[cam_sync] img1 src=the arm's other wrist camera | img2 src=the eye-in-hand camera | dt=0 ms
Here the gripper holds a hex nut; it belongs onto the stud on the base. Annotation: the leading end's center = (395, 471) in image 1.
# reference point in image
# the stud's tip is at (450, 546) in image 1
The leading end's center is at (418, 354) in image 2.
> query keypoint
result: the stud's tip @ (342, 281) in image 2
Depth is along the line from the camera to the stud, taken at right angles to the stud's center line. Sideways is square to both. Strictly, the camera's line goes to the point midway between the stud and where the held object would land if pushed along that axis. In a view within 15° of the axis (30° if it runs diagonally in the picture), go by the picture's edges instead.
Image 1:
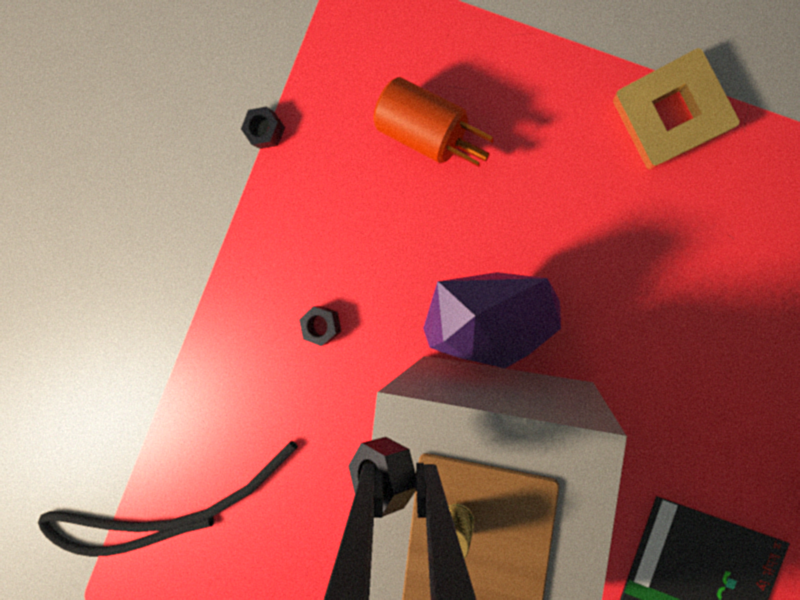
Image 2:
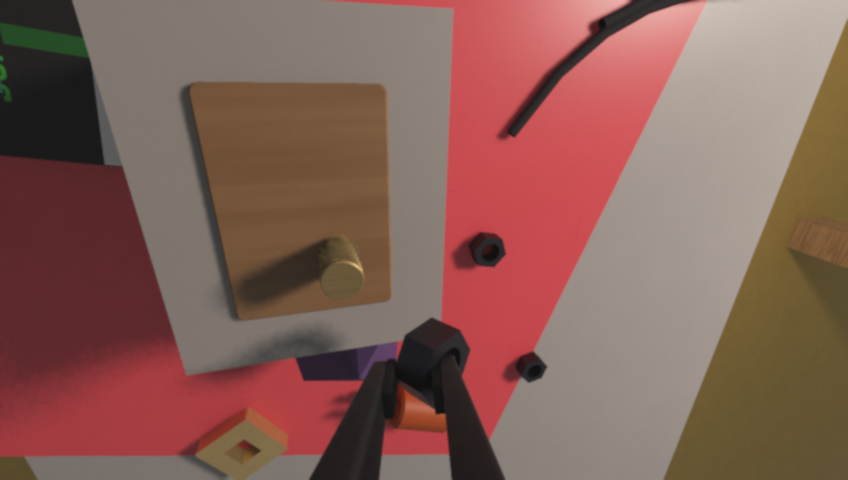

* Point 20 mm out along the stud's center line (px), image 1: (440, 582)
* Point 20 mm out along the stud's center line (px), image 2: (349, 326)
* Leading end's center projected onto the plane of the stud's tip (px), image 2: (413, 340)
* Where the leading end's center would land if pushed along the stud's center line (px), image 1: (400, 464)
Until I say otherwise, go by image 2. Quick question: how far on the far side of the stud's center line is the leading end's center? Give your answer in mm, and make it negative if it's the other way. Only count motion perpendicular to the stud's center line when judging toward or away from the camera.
26.3
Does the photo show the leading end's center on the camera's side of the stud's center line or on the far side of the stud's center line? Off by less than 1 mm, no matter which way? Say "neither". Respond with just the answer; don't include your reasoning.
Far side
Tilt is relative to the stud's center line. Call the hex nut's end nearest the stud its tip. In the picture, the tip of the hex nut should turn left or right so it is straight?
right
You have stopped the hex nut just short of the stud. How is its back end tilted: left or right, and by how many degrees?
Right, 34°
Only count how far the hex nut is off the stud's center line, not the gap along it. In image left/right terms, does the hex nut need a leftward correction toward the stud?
Yes
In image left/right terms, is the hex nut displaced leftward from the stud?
No
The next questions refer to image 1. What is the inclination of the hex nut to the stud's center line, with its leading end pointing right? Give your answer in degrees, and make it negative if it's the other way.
32
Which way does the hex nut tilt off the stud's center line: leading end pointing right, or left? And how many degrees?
Right, 32°
